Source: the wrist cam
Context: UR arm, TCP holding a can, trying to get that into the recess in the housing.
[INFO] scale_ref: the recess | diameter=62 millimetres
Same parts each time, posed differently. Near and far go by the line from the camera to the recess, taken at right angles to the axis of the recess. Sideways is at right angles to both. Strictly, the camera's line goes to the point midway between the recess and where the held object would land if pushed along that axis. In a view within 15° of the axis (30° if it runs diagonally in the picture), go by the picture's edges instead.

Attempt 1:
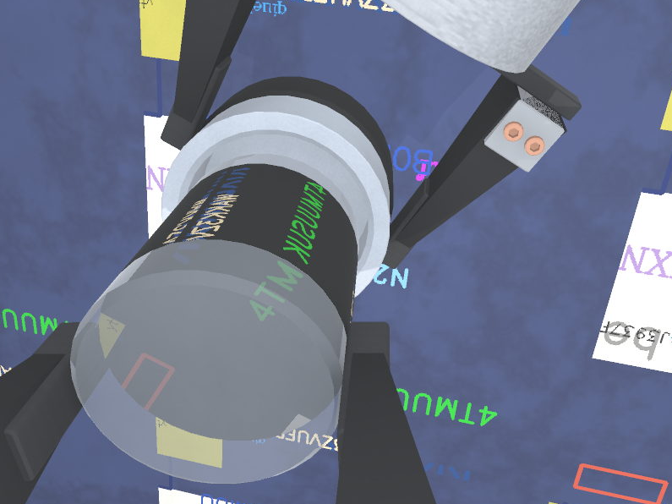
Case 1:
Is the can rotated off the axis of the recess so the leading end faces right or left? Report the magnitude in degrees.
0°
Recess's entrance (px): [276, 226]
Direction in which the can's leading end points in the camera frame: [0.00, -0.47, 0.88]
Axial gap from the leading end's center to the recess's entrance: 8.0 mm

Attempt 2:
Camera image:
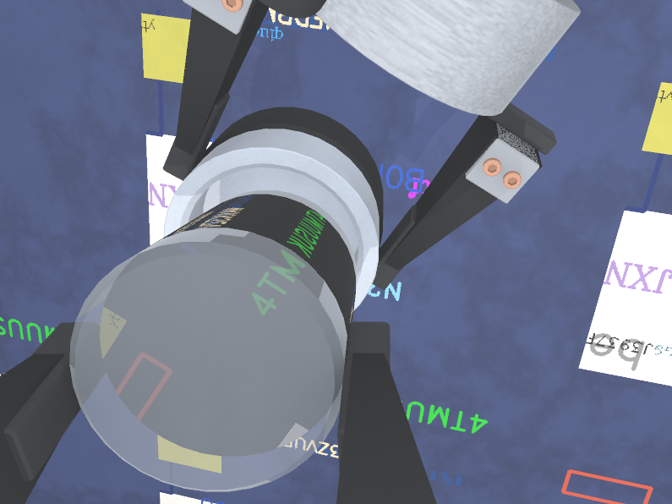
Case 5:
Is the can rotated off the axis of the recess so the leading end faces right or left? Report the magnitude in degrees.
Right, 4°
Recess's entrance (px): [271, 252]
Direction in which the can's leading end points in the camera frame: [-0.01, -0.26, 0.97]
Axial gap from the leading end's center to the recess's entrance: 16.4 mm

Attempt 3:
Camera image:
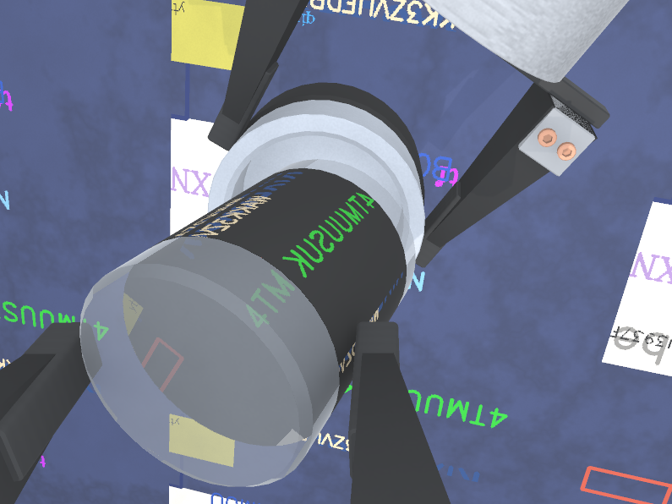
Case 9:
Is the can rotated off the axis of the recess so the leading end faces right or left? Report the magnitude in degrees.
Right, 18°
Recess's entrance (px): [316, 223]
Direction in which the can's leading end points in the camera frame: [0.32, -0.43, 0.84]
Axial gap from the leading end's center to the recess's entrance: 20.5 mm

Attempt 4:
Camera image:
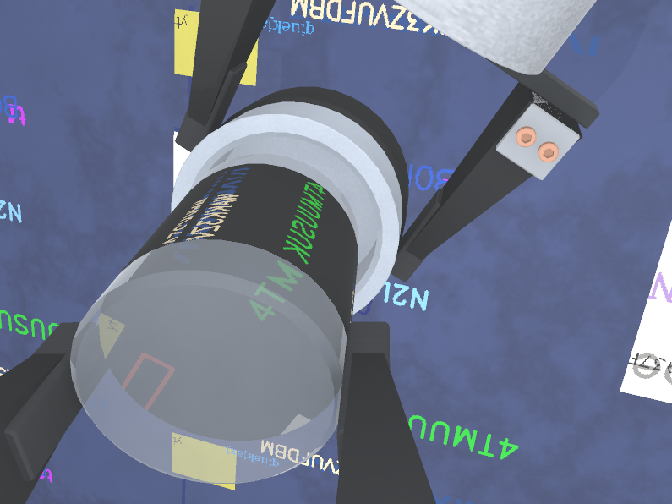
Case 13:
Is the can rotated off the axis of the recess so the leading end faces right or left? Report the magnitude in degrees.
Left, 4°
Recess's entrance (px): [284, 231]
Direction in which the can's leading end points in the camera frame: [0.00, -0.47, 0.88]
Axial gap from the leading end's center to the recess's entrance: 5.1 mm

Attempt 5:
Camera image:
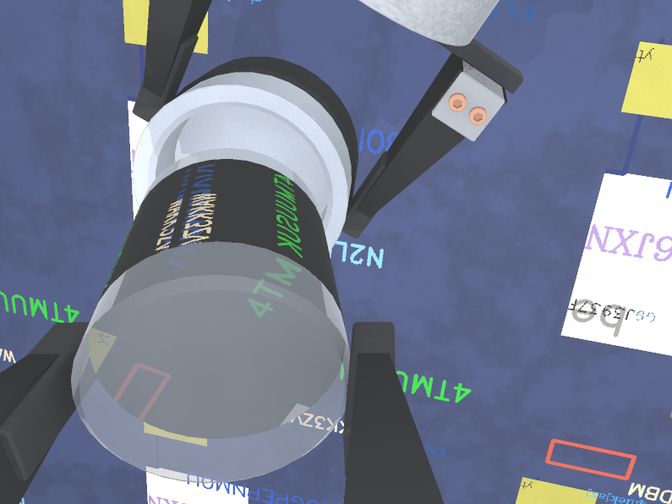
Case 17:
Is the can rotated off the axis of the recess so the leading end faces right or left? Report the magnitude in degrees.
Left, 10°
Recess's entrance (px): [241, 194]
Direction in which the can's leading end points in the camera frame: [-0.19, -0.50, 0.85]
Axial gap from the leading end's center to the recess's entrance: 25.4 mm

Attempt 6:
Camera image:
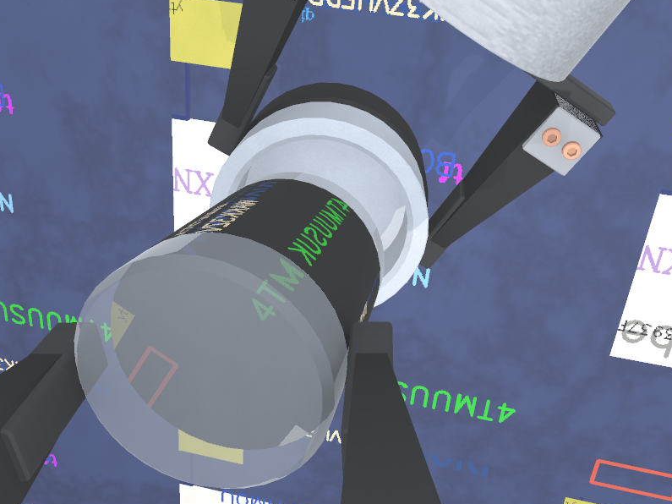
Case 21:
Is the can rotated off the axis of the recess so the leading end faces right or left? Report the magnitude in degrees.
Right, 9°
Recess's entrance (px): [319, 227]
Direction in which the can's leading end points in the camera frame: [0.14, -0.36, 0.92]
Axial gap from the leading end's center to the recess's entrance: 15.8 mm

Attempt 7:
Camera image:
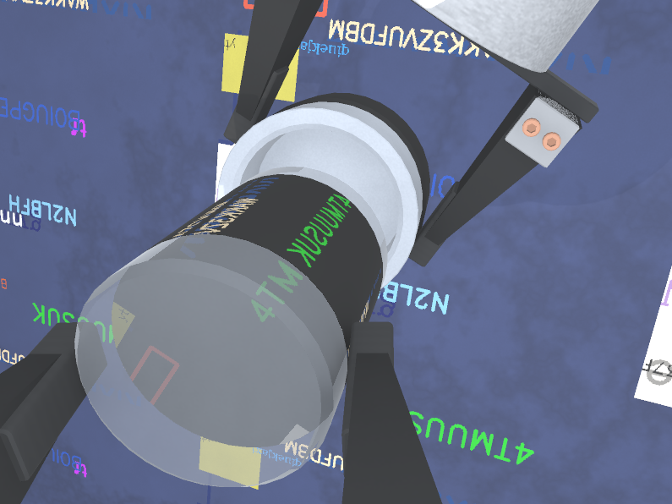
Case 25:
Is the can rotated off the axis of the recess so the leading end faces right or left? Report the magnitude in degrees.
Right, 2°
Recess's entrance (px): [315, 213]
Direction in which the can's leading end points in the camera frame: [0.16, -0.39, 0.91]
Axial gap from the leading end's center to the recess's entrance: 29.3 mm

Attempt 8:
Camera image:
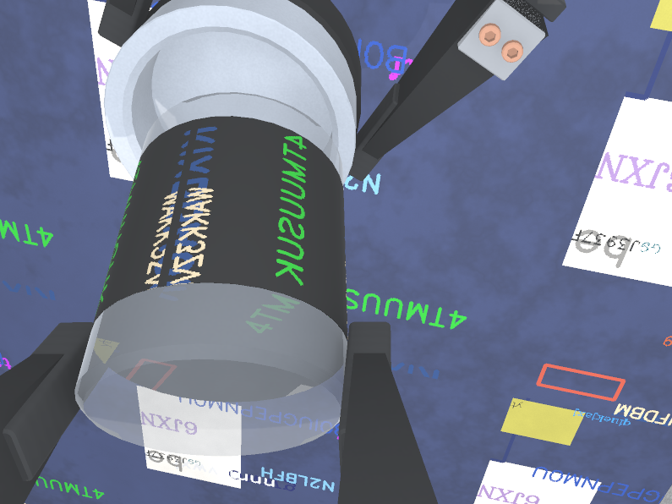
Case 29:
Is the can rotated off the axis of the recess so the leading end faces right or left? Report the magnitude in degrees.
Left, 8°
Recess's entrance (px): [232, 135]
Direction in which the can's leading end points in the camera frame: [-0.07, -0.80, 0.60]
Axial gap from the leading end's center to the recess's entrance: 15.2 mm
